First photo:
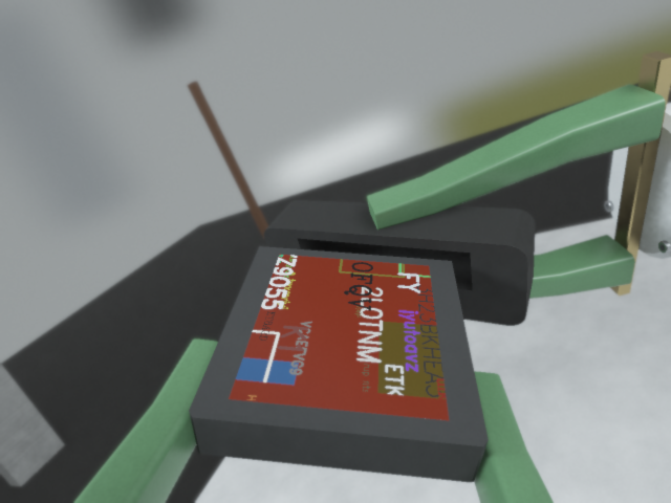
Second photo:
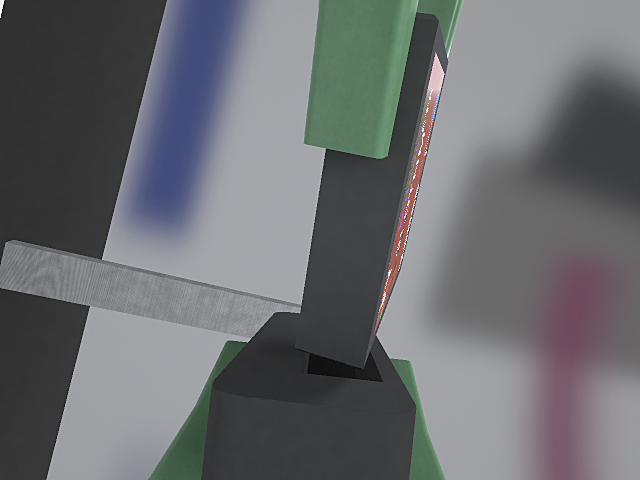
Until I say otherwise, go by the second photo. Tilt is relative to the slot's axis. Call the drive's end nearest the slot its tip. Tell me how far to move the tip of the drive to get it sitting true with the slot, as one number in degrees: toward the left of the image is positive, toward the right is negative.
-5°
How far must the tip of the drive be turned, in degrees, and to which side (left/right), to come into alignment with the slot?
5 degrees, right
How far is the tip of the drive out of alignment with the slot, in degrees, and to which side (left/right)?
5 degrees, left
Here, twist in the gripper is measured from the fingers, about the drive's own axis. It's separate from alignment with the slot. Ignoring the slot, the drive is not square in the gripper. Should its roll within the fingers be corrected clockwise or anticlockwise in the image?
Clockwise
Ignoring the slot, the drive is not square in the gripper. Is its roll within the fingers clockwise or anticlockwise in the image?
Anticlockwise
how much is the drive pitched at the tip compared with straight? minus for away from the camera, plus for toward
-20°
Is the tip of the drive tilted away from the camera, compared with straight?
Yes
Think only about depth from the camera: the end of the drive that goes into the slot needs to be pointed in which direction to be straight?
Toward the camera
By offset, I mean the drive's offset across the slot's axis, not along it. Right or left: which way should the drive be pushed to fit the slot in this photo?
It should be pushed to the left.
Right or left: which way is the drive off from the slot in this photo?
It's off to the right.
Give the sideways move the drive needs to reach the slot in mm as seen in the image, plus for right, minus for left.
-4.5 mm
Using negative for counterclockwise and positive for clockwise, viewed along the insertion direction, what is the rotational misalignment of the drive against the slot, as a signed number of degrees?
+13°
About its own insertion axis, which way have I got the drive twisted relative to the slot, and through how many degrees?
Clockwise, through 13 degrees.
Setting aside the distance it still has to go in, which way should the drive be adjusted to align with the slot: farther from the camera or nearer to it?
Nearer
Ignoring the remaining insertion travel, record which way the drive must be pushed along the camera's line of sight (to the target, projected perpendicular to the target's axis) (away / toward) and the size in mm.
Toward, 5.3 mm
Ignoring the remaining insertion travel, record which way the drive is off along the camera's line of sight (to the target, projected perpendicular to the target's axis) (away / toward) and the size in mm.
Away, 5.3 mm
